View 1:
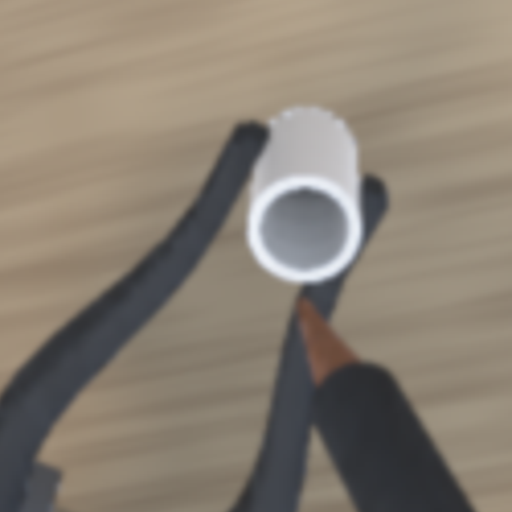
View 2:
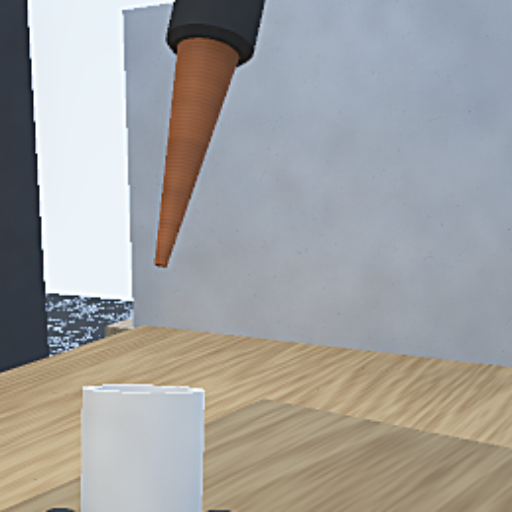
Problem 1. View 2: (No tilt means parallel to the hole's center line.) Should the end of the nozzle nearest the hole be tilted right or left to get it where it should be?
right
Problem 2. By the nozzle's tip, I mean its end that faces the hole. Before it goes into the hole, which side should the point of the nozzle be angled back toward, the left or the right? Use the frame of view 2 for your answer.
It should be angled back toward the right.
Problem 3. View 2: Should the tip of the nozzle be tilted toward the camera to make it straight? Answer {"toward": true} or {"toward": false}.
{"toward": false}
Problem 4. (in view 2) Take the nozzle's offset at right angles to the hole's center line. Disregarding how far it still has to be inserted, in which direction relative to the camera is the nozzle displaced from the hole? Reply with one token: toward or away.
toward
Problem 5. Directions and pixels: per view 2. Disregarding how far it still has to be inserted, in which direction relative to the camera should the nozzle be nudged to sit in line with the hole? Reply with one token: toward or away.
away
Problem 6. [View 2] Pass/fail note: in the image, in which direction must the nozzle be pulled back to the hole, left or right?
Left
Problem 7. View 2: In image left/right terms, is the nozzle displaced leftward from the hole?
No
